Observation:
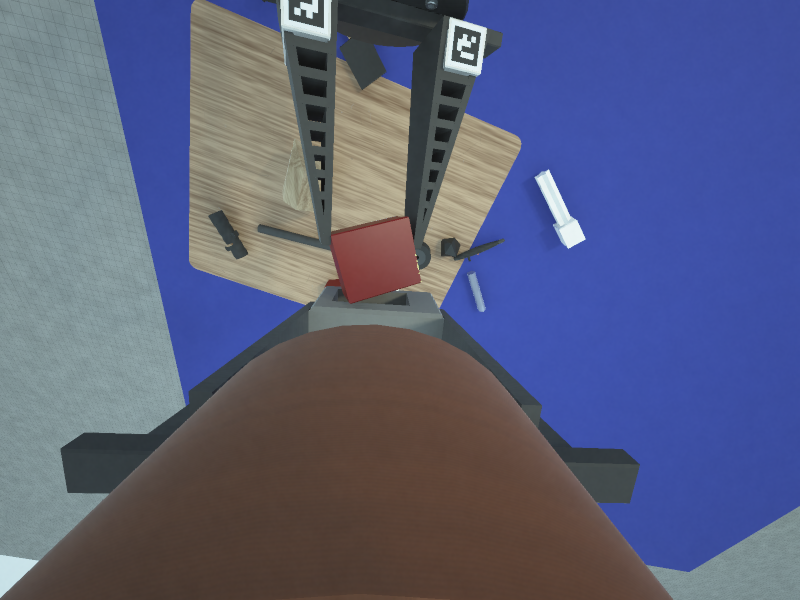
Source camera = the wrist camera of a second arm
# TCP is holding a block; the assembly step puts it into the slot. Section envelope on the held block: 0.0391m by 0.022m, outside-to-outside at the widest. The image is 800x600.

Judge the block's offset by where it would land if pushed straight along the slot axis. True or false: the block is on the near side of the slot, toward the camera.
True
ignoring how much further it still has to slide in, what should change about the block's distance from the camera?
make it farther
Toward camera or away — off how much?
3.6 mm toward the camera.
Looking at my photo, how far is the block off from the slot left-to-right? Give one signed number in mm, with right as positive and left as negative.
+4.8 mm
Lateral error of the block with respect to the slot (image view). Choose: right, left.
Right
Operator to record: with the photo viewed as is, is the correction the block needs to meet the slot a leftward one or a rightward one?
Leftward
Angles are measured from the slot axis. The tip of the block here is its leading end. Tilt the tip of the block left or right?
Left
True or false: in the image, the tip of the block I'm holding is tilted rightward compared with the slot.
True
